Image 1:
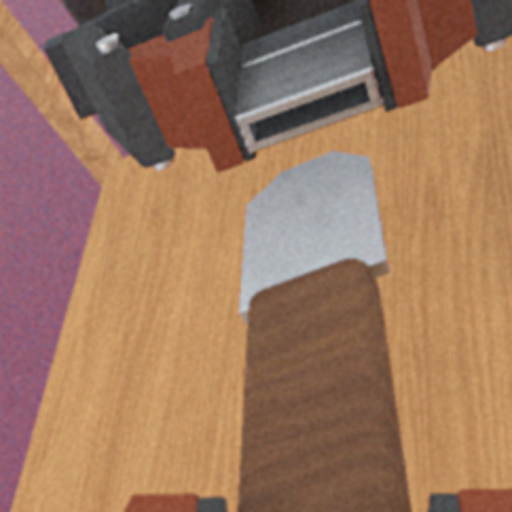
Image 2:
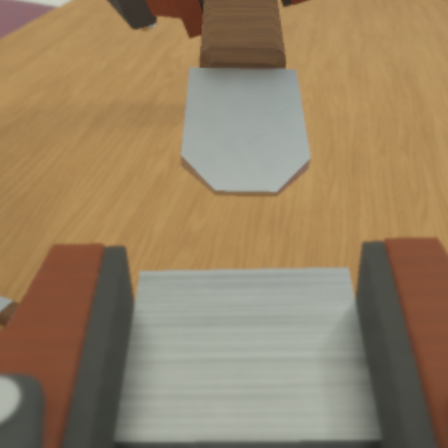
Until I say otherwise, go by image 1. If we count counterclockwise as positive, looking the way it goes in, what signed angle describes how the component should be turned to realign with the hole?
-3°
